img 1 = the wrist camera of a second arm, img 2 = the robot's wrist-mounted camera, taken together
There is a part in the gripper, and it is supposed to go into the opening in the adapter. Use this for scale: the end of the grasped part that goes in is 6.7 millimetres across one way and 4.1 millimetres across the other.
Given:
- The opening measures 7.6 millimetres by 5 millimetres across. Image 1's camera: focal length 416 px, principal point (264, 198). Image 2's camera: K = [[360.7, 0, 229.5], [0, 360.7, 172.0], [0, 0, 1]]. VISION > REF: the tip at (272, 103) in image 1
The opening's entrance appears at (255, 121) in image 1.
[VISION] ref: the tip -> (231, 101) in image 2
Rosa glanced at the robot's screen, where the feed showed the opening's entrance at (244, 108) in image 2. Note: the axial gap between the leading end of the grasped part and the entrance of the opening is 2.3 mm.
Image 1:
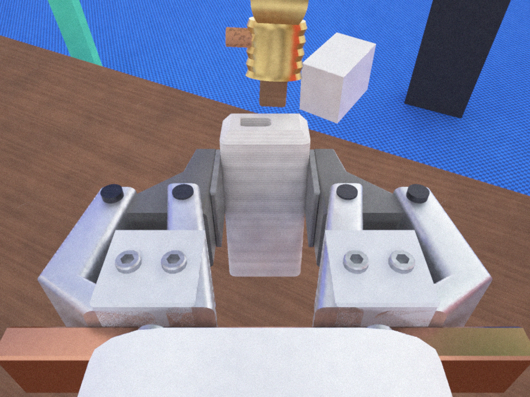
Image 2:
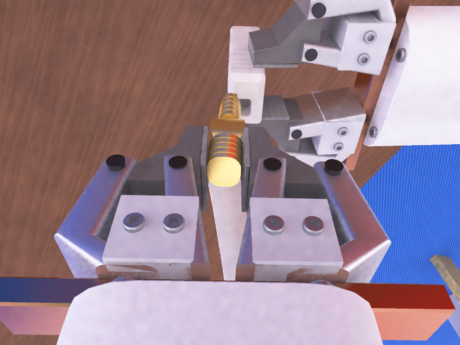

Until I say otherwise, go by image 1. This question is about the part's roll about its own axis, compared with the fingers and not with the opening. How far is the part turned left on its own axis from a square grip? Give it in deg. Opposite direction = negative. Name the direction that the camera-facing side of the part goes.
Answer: 0.1

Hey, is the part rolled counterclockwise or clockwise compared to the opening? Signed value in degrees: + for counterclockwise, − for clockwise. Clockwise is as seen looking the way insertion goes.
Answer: 0.0
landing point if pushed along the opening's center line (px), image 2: (231, 97)
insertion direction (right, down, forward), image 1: [0.00, 0.79, 0.61]
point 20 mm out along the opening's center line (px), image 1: (254, 37)

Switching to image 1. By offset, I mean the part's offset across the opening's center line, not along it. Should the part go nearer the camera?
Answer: Yes

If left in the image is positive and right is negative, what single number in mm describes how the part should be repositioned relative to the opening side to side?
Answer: +4.2 mm

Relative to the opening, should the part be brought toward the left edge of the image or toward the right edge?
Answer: It should be brought toward the left edge.
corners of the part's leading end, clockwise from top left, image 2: (226, 92), (237, 93), (236, 109), (225, 108)
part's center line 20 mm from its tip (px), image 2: (228, 130)

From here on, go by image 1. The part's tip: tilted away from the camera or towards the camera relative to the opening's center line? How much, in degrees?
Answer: 2.0 deg towards
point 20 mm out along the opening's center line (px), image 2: (244, 139)

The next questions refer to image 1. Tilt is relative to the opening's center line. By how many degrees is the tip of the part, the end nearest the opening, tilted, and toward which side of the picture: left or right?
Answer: 2.7° to the left

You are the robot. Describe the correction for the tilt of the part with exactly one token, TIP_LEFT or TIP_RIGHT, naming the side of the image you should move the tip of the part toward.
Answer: TIP_RIGHT
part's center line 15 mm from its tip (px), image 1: (275, 42)
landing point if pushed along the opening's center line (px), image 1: (272, 112)
